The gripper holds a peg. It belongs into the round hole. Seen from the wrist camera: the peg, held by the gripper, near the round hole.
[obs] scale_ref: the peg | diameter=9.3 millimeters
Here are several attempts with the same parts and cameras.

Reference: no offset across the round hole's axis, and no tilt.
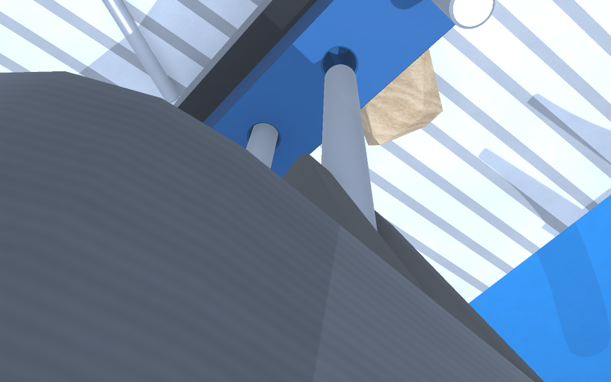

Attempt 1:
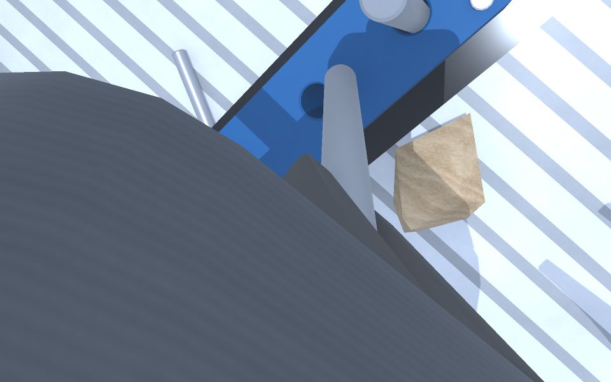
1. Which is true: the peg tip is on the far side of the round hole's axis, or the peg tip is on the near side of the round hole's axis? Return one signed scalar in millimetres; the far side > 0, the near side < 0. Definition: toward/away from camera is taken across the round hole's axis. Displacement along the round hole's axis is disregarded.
-10
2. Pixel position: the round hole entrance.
[316, 101]
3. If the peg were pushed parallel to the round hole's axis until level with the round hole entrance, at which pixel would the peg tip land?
[343, 78]
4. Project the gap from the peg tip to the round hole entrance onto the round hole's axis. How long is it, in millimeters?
4 mm

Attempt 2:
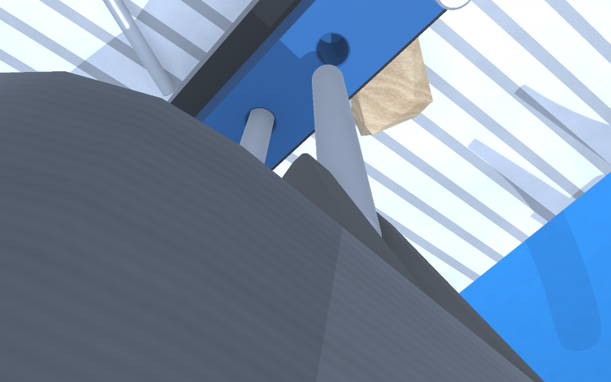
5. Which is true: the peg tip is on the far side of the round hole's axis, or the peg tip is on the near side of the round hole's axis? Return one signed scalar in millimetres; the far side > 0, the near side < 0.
2
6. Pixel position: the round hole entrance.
[332, 50]
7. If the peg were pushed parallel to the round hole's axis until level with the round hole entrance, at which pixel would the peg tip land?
[326, 56]
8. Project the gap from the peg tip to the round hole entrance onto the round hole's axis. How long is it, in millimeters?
24 mm

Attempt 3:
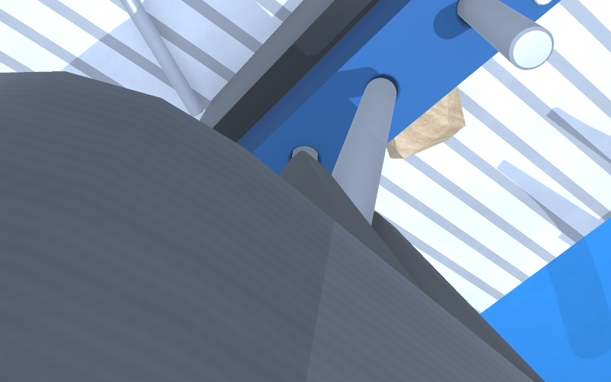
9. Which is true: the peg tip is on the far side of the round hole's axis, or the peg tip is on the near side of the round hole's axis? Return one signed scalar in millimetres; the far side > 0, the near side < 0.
-6
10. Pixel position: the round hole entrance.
[382, 91]
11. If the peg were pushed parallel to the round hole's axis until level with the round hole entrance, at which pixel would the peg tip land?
[376, 76]
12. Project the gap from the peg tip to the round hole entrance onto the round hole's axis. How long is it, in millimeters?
16 mm
